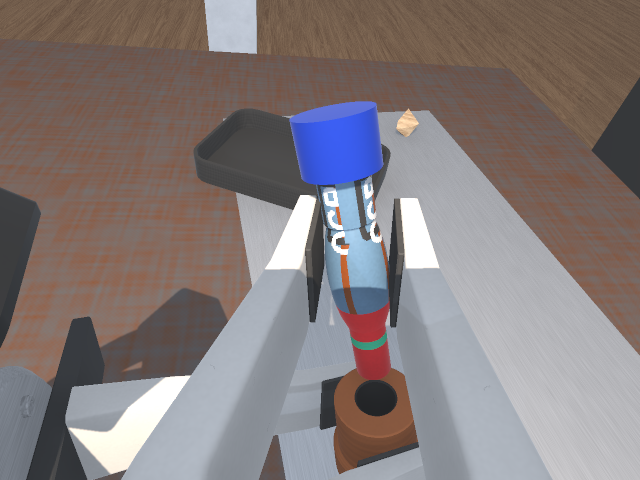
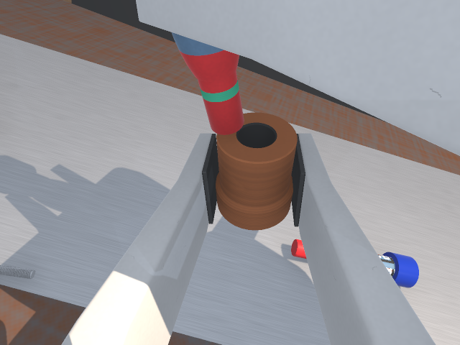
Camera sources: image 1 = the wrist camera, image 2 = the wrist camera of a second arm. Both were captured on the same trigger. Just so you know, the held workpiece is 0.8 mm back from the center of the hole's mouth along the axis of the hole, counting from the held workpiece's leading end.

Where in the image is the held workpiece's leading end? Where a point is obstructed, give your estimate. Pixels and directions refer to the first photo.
[373, 367]
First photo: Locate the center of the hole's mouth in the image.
[375, 397]
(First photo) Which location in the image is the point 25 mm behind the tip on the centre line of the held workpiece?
[362, 295]
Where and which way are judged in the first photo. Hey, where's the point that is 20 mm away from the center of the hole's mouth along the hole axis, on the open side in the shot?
[374, 344]
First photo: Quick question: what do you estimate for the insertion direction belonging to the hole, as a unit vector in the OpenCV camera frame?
[0.09, 0.84, 0.54]
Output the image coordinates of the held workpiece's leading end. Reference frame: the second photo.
[227, 124]
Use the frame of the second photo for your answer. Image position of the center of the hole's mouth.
[256, 134]
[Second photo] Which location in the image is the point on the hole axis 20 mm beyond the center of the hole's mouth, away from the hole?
[259, 66]
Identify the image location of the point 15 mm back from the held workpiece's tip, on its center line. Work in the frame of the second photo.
[217, 77]
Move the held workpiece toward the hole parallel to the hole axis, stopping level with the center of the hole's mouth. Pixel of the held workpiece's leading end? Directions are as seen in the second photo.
[227, 126]
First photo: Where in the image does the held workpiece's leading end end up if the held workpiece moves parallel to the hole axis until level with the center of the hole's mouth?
[373, 369]
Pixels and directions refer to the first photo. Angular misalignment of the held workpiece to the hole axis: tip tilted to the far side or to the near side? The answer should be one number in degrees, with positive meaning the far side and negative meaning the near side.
-6
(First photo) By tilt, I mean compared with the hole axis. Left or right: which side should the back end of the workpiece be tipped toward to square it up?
Right
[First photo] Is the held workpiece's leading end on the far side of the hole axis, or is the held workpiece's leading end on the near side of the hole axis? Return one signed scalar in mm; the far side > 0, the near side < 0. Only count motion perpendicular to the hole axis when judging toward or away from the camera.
9.1
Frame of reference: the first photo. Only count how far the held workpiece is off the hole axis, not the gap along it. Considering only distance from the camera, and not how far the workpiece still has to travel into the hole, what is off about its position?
It is too far from the camera
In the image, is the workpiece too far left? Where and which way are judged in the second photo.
Yes
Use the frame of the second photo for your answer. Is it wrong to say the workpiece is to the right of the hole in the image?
Yes
